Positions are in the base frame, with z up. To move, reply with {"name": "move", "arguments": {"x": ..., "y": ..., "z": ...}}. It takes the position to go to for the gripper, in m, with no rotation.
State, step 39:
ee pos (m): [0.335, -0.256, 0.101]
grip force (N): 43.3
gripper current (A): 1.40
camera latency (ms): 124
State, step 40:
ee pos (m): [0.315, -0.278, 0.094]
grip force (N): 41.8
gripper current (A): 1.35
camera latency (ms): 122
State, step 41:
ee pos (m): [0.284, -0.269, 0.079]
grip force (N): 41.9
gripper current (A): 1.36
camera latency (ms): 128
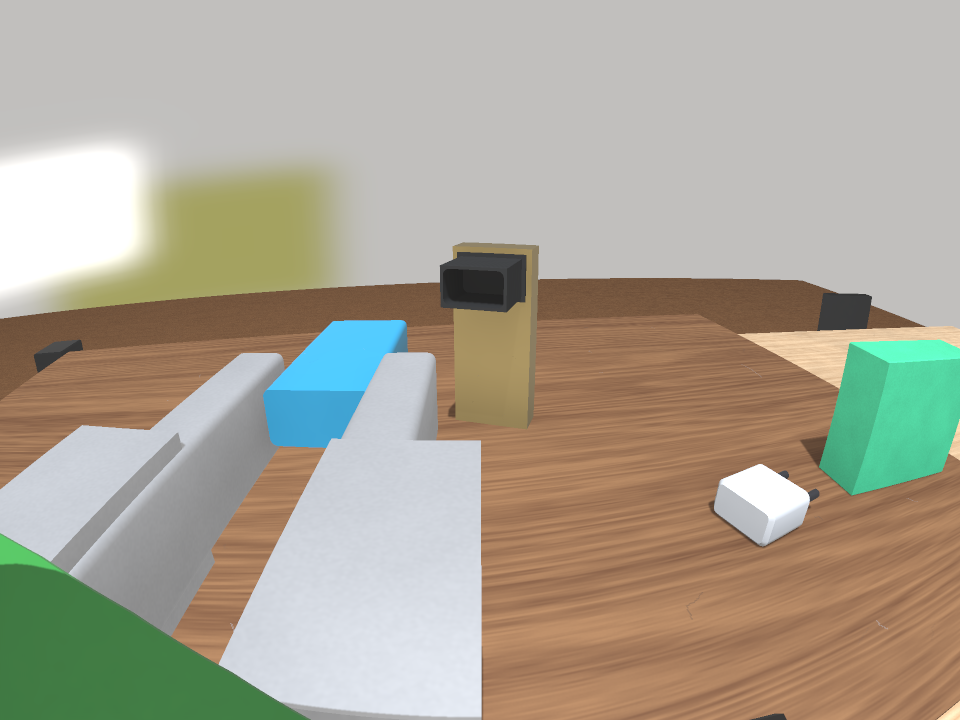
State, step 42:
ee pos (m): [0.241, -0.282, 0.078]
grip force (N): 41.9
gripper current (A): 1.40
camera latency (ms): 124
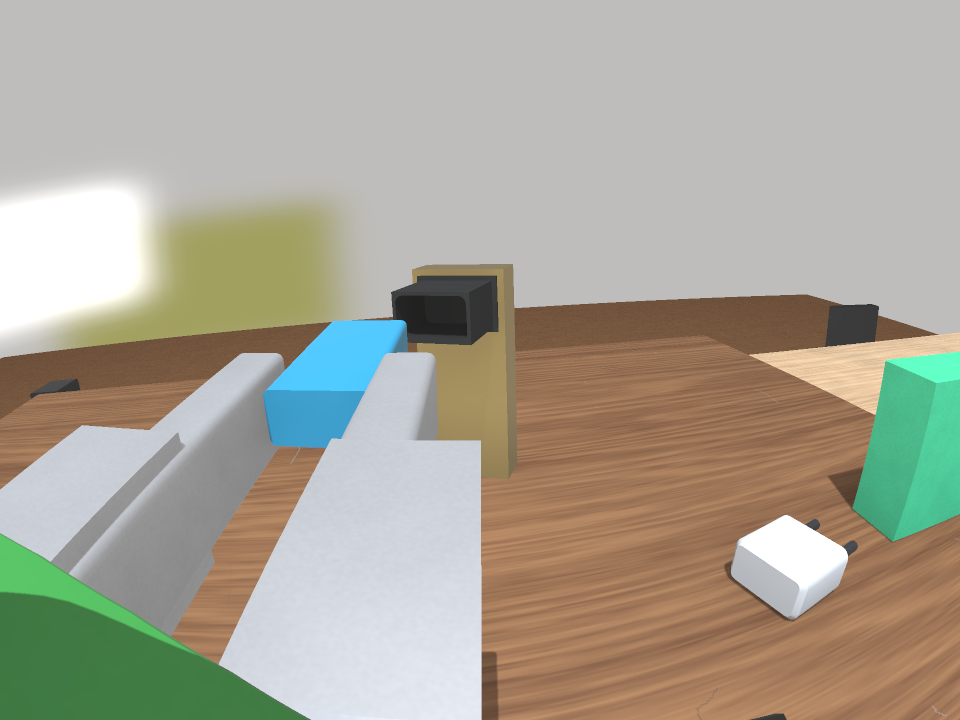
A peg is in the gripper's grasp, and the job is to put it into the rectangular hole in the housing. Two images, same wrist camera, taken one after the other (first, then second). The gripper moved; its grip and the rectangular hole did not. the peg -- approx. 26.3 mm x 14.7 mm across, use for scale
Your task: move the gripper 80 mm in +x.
{"name": "move", "arguments": {"x": 0.321, "y": -0.282, "z": 0.078}}

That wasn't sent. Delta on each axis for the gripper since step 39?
[-0.094, -0.026, -0.023]
